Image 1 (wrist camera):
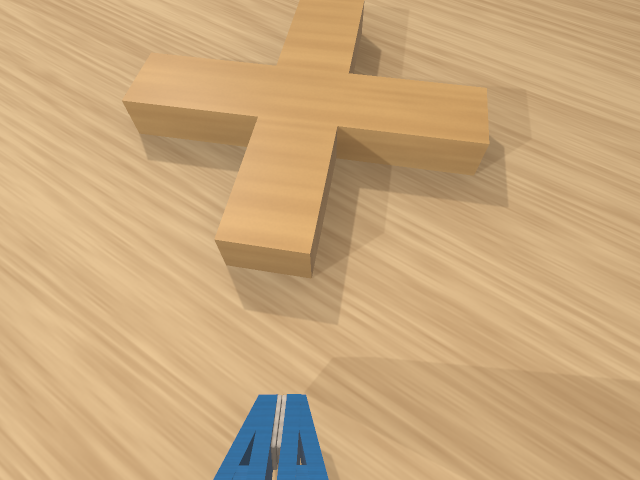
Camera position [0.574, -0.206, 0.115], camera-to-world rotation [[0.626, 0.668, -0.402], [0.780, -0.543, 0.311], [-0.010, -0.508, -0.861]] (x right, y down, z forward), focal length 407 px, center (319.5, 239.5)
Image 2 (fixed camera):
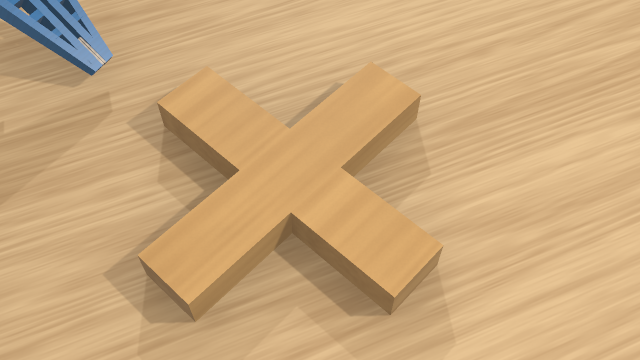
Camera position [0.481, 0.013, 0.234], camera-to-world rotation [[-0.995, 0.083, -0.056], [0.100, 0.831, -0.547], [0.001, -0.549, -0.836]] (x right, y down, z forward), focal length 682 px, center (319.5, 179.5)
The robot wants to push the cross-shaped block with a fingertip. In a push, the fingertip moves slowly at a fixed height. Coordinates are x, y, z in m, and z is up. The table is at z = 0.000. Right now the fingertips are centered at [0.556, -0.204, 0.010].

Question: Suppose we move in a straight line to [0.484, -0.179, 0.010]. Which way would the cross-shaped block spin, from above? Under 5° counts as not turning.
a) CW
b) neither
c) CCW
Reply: a
